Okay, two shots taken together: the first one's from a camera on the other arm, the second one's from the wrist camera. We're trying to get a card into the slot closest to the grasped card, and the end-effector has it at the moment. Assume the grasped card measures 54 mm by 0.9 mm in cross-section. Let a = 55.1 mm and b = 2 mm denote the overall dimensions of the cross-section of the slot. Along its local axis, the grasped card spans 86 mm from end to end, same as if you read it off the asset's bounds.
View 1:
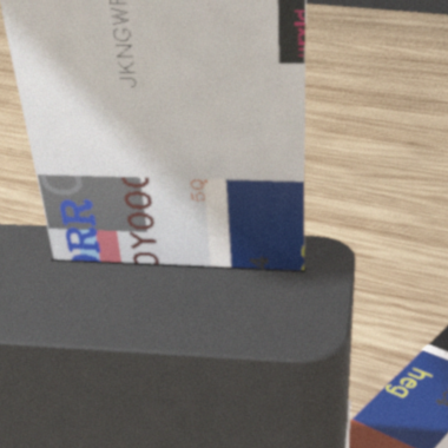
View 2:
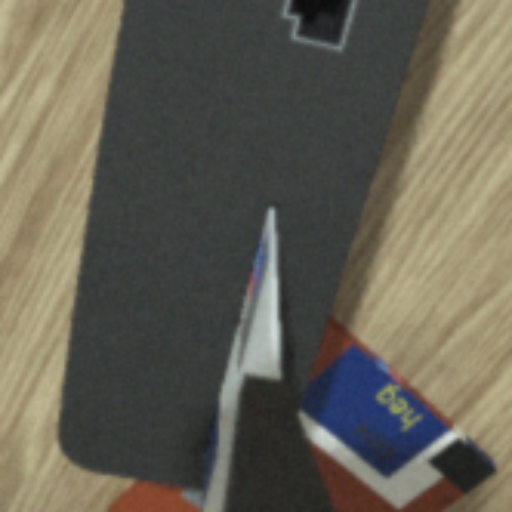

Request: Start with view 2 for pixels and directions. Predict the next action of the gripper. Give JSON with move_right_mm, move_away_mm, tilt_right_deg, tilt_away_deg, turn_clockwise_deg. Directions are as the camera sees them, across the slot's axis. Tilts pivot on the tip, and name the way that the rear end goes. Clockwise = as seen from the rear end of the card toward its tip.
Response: {"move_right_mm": 0.2, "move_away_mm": -0.1, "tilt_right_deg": 1, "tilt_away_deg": 0, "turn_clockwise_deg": 0}
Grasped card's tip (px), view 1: [176, 263]
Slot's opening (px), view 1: [175, 264]
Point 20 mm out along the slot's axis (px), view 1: [166, 176]
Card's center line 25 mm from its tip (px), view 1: [164, 152]
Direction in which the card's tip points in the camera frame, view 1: [0.05, 0.79, 0.61]
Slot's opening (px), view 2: [238, 338]
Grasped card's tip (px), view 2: [237, 339]
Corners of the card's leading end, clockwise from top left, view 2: [267, 214], [272, 215], [211, 448], [207, 447]
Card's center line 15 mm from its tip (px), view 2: [235, 384]
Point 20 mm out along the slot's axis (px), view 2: [237, 399]
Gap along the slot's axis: 0.2 mm
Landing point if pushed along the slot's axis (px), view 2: [237, 339]
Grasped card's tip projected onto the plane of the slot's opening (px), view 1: [176, 264]
